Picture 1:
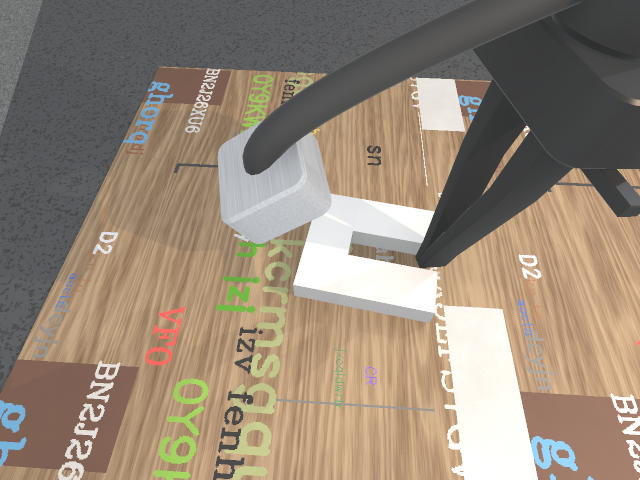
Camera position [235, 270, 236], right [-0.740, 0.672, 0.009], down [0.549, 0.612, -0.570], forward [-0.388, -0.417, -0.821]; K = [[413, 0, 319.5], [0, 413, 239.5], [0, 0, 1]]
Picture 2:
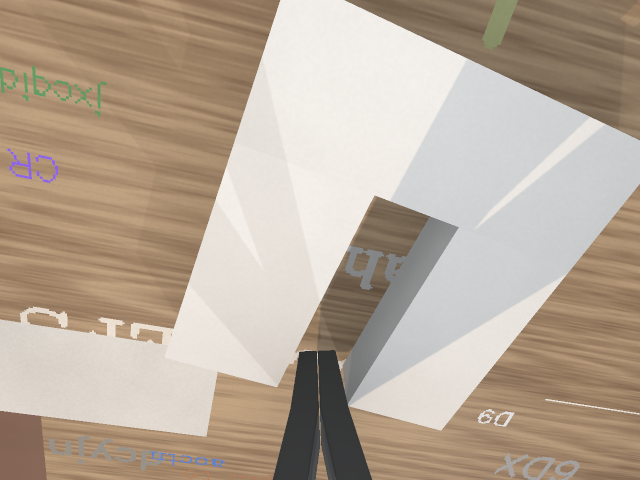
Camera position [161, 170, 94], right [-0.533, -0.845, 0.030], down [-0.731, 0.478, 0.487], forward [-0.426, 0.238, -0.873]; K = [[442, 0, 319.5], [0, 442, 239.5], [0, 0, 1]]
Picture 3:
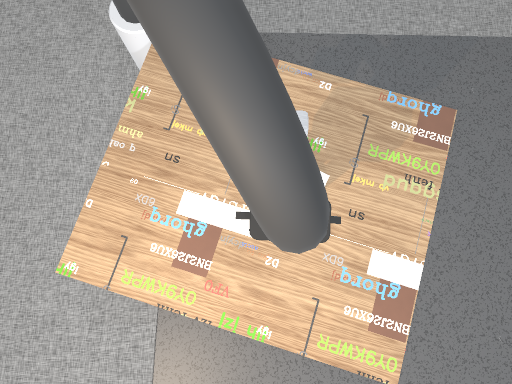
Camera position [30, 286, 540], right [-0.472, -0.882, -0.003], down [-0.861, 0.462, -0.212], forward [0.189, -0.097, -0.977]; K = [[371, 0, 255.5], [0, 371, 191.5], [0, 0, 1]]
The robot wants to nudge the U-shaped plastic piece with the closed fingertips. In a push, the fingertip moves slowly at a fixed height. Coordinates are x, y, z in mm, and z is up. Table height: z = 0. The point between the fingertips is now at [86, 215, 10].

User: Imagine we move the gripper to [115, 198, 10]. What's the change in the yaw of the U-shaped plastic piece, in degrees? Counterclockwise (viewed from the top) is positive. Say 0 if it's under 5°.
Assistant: -14

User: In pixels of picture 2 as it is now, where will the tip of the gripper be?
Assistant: [314, 265]

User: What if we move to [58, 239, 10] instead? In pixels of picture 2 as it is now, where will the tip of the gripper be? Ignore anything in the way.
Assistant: [298, 461]

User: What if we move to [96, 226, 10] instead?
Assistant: [259, 367]

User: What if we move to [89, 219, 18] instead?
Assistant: [299, 398]

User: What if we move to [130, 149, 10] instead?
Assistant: [491, 88]
